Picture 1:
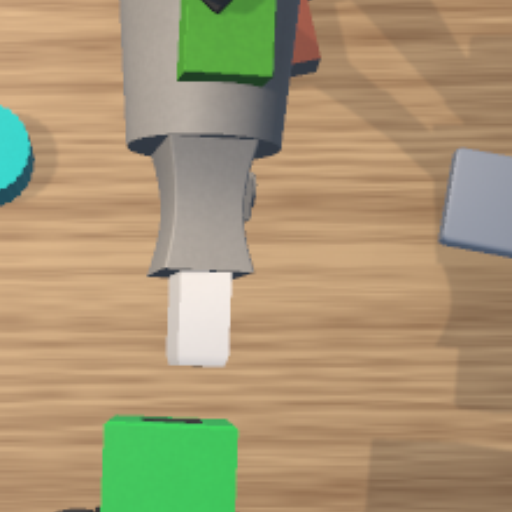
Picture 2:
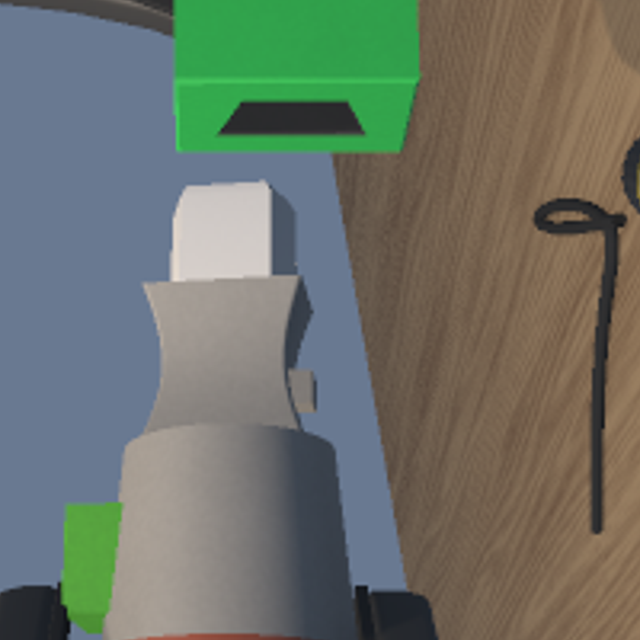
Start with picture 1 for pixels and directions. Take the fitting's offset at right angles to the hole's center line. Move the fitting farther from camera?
Yes

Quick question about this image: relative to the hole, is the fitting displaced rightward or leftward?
It's displaced rightward.

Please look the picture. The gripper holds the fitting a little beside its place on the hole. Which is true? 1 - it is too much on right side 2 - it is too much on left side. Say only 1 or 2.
1

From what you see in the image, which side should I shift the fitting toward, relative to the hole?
The left
